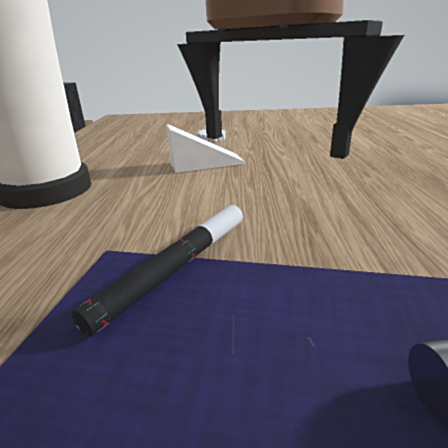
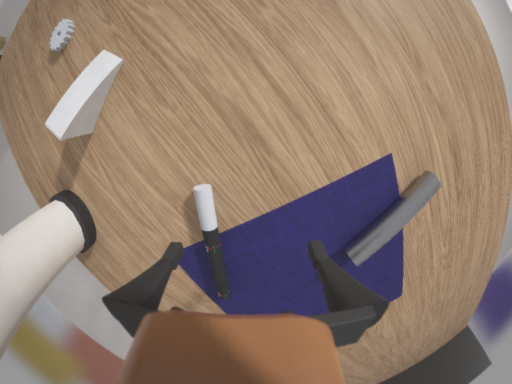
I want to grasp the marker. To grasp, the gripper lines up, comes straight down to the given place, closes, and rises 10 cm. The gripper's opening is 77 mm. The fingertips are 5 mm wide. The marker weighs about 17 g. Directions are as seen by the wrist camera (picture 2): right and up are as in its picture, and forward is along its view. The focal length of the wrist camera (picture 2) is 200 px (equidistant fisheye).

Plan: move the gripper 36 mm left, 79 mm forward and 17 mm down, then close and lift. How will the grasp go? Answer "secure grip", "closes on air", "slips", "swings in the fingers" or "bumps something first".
secure grip

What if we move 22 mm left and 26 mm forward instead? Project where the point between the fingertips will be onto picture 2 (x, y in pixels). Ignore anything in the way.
[216, 237]

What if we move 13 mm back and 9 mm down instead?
[243, 270]
